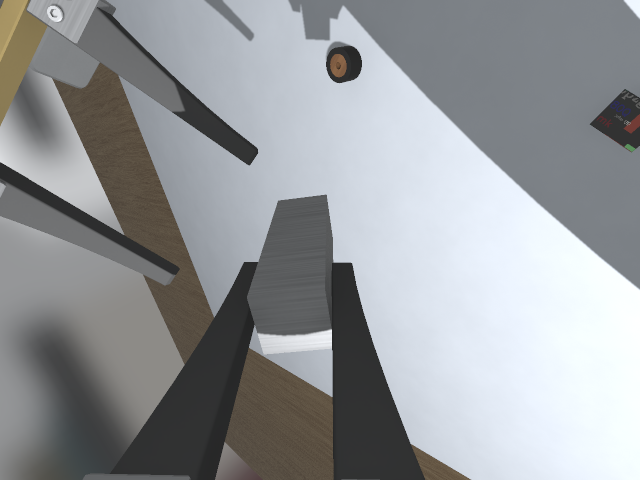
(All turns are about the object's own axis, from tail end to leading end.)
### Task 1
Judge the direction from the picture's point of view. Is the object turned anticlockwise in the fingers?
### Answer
Yes

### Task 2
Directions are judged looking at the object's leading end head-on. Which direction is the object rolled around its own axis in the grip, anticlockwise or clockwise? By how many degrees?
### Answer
8° clockwise

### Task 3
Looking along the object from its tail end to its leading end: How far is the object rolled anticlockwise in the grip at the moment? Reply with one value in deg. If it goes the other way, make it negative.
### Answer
8

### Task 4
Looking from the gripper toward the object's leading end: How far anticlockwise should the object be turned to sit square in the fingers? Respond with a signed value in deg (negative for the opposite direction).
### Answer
-8
